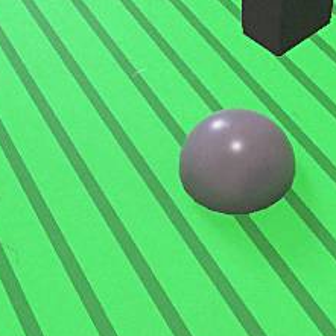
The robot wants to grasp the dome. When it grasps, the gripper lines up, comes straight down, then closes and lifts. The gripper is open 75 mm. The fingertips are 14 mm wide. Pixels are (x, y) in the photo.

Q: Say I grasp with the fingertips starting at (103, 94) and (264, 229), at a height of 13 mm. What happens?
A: A finger catches its edge, and pushes it aside.
